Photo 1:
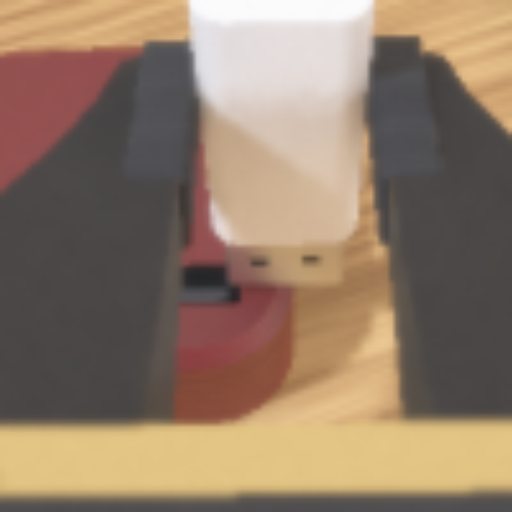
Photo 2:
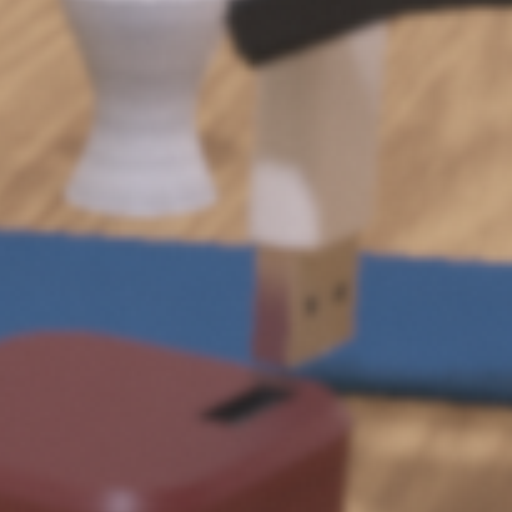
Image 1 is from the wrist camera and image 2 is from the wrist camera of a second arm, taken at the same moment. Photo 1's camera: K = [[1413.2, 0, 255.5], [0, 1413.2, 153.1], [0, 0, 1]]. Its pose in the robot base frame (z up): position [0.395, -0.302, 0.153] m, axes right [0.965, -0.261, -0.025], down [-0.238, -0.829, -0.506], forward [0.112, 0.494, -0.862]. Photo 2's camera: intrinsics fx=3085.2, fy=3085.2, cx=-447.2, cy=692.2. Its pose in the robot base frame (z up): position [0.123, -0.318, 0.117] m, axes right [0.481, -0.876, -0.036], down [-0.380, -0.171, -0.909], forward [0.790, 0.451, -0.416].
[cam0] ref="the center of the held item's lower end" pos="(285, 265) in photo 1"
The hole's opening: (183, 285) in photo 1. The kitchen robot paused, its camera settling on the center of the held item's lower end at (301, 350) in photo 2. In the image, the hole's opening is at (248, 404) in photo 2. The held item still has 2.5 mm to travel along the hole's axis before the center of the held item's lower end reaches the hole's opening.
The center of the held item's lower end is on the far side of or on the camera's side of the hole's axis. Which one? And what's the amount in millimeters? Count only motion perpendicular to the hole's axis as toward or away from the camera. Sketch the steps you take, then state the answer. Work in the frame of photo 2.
Photo 2: leading end at (301, 350), hole at (248, 404)
Photo 1: leading end at (285, 265), hole at (183, 285)
Let g be the gap along the axis, d the offset away from photo 2's camera, and s the offset to the right in photo 2
s ≈ 4.7 mm
In photo 2 it looks 5.6 mm out along the axis: 0.94 g + 0.33 d = 5.6
In photo 1 it looks 10.9 mm across the axis (right is positive): 0.93 d + 0.36 s = 10.9
Solving: g = 2.5 mm, d = 9.9 mm
So: far side, 9.9 mm
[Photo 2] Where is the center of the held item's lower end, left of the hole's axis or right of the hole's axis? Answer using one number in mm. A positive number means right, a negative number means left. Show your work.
Leading end at (301, 350), hole at (248, 404)
Gap along the axis ≈ 2.5 mm
Pushed straight in, it lands at (300, 374)
Its miss has a component of 49.6 px right
Scale that way ≈ 10.48 px/mm
Offset = 49.6 / 10.48 = 4.7 mm
So: 4.7
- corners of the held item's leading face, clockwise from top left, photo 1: (228, 247), (341, 245), (342, 284), (228, 285)
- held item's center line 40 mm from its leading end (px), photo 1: (281, 50)
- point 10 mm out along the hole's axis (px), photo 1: (176, 243)
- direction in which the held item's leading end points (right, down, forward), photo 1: [0.02, 0.51, 0.86]
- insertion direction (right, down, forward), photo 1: [0.02, 0.51, 0.86]
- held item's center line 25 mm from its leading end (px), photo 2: (318, 100)
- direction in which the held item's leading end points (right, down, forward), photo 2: [0.04, 0.91, 0.42]
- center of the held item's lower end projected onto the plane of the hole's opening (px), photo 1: (285, 275)
